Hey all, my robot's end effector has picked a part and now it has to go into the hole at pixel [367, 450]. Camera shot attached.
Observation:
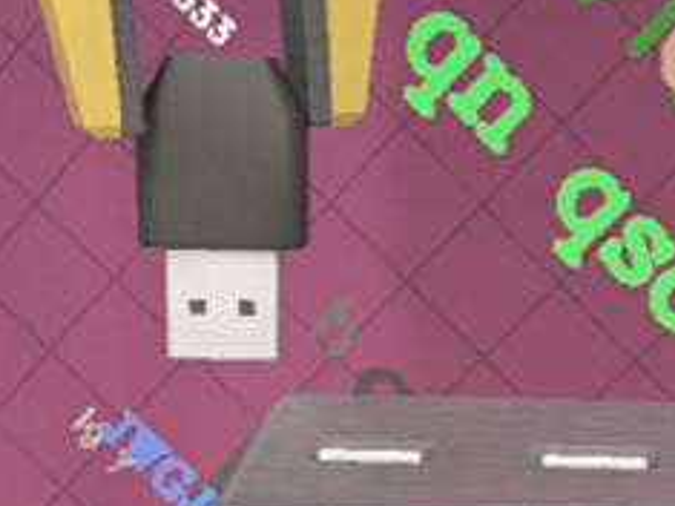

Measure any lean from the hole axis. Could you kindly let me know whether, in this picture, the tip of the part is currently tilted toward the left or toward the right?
The tip is tilted toward the left.
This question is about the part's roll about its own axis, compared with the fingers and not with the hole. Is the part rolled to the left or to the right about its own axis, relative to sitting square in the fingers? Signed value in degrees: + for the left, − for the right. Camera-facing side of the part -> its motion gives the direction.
18.9
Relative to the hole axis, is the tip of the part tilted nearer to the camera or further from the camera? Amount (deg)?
nearer, 12.0°
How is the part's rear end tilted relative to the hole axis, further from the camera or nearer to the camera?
further
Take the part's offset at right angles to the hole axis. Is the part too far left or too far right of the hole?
left
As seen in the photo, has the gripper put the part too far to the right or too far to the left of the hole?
It has put it too far to the left.
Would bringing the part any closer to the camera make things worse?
No
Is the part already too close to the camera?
No
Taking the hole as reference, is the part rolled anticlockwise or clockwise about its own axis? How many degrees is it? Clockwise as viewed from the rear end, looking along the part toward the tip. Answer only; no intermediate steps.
anticlockwise, 6.9°
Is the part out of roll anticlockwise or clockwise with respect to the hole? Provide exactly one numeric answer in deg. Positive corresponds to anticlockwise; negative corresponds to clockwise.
6.9
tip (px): (225, 357)
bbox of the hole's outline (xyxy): [297, 438, 435, 462]
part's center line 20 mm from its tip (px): (223, 172)
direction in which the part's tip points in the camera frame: [-0.02, 0.98, 0.21]
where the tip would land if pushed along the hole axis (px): (226, 363)
